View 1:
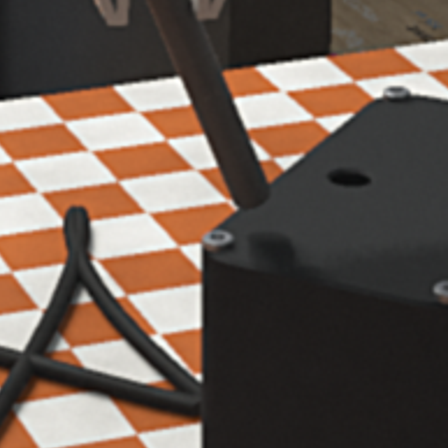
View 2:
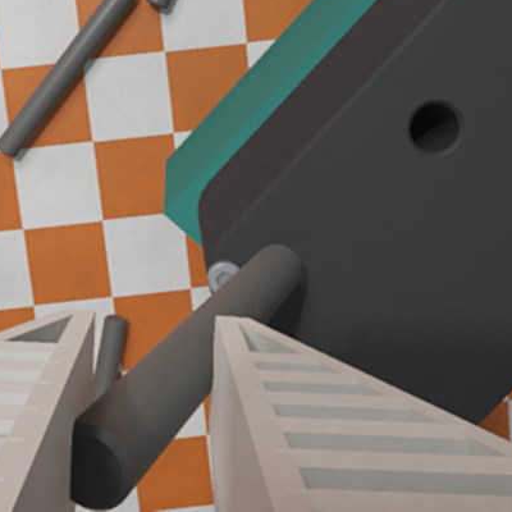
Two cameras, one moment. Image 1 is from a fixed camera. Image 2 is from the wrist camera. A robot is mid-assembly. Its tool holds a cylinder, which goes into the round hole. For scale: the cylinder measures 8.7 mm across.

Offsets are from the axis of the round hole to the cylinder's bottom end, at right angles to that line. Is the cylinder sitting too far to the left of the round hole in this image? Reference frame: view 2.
Yes
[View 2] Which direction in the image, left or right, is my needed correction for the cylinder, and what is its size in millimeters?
Right, 29.4 mm
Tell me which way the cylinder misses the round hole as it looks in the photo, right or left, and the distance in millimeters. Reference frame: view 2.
Left, 29.4 millimeters
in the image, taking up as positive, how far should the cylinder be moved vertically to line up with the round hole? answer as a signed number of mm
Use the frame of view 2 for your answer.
+23.5 mm
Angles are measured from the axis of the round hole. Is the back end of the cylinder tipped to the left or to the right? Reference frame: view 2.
left
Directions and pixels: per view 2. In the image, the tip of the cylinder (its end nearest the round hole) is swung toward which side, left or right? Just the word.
right
